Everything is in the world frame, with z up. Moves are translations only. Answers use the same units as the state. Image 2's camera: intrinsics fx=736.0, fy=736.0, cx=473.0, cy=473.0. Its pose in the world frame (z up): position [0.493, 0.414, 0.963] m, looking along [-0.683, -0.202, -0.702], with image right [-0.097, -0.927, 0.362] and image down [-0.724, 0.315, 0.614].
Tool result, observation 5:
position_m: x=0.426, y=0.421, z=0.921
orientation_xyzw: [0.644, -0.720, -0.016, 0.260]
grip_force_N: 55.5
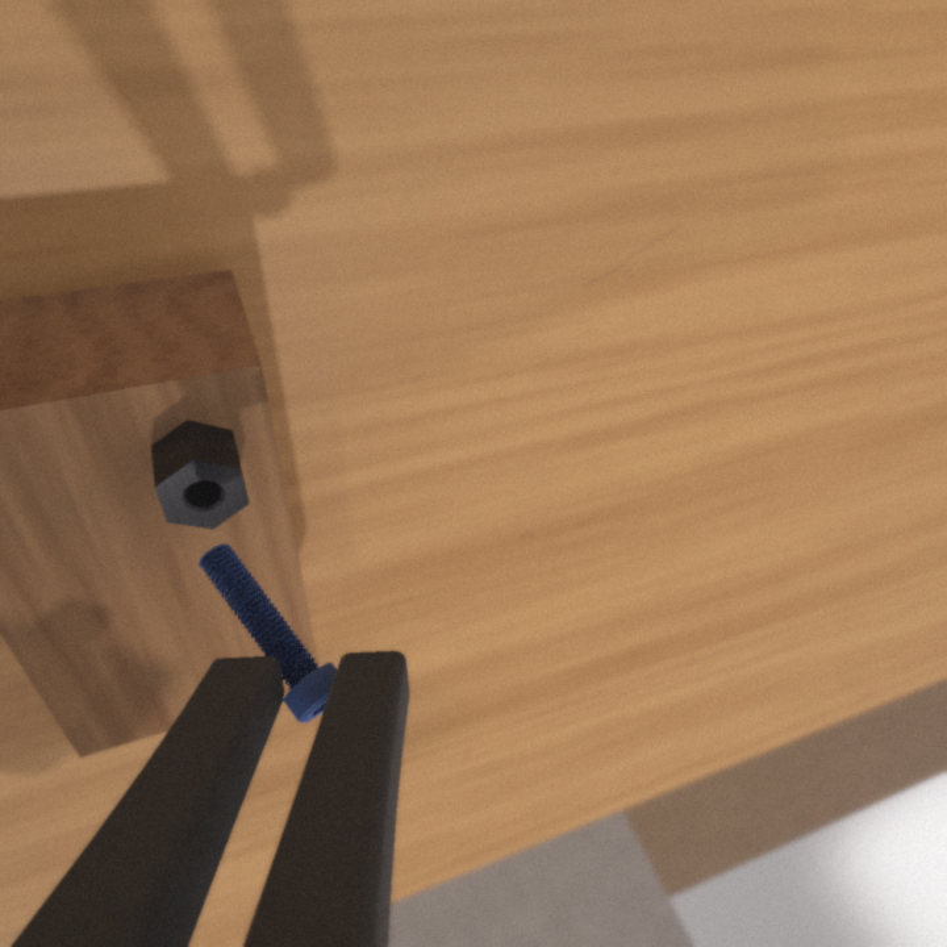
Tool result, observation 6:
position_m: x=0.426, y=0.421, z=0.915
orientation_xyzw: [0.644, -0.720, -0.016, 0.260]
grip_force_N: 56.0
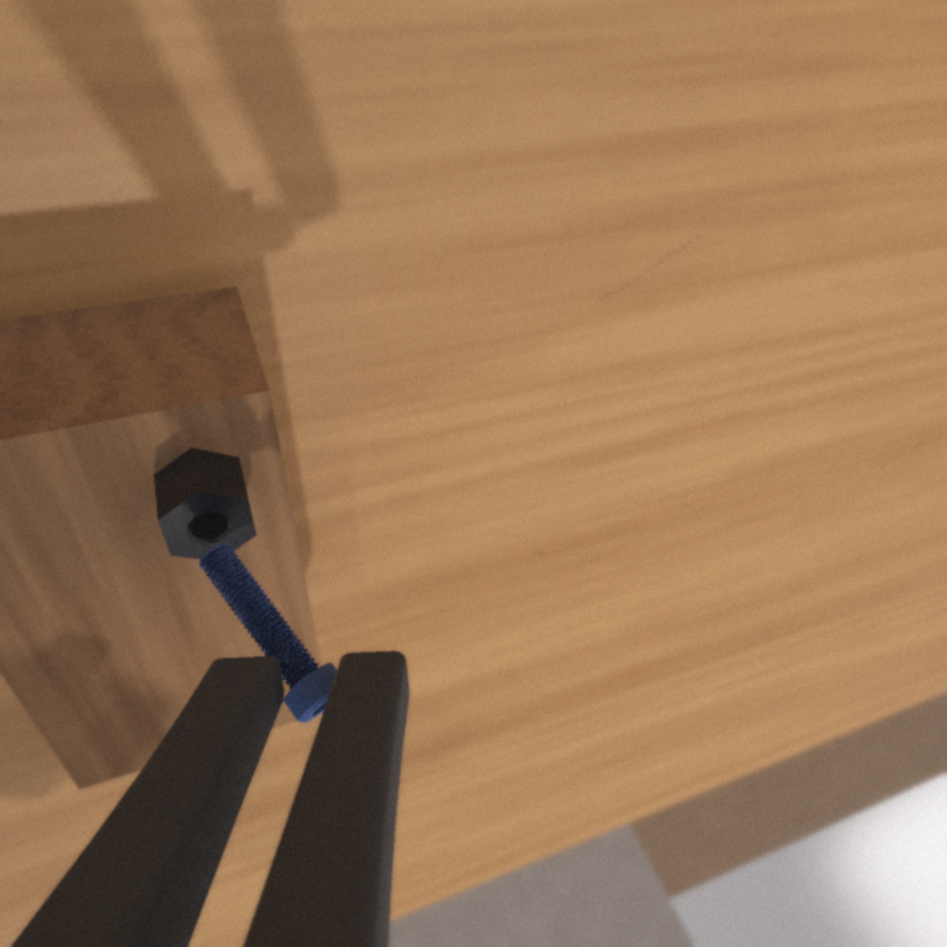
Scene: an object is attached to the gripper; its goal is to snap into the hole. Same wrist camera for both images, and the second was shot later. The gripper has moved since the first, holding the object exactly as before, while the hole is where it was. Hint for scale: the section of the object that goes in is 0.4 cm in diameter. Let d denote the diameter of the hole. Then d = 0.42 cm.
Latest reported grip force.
56.0 N

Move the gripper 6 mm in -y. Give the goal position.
x=0.426, y=0.415, z=0.915

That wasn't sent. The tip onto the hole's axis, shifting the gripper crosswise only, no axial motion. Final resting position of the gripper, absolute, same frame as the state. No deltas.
x=0.427, y=0.421, z=0.915
